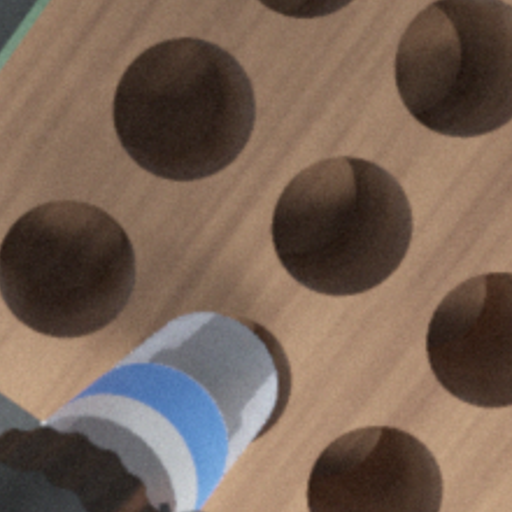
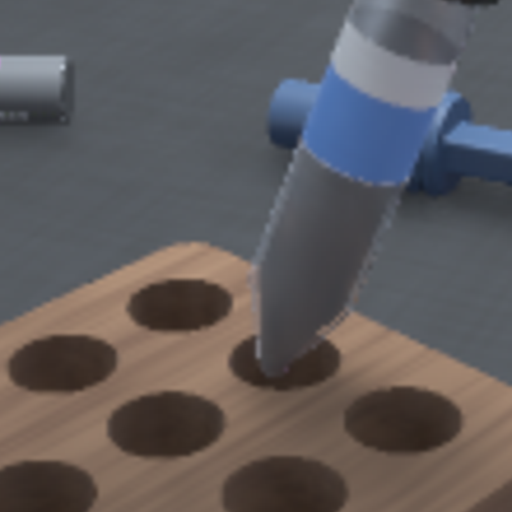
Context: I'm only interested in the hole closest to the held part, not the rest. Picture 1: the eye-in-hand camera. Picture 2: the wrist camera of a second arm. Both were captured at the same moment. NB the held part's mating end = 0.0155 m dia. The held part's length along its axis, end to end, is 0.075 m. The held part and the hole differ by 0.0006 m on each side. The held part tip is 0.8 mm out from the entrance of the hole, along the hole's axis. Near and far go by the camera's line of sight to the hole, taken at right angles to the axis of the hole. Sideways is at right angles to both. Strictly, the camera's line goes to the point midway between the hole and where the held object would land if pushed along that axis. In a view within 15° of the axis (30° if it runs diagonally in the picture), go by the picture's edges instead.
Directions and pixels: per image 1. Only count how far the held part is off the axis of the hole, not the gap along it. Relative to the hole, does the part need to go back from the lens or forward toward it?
Back from the lens, 2.9 mm.
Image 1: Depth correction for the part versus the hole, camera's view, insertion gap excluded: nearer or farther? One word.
farther
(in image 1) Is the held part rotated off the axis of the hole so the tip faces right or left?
Right
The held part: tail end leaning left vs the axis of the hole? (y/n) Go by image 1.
Yes
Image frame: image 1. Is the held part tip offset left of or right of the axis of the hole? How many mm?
Right, 3.2 mm
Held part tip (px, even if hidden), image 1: (236, 351)
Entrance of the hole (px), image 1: (222, 382)
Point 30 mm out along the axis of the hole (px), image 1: (257, 454)
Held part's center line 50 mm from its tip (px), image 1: (107, 483)
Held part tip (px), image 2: (270, 368)
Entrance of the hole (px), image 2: (284, 359)
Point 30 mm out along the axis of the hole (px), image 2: (279, 175)
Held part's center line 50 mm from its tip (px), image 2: (390, 69)
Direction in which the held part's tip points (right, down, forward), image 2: [-0.35, 0.81, 0.47]
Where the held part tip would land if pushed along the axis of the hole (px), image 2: (270, 373)
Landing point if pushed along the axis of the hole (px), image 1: (235, 349)
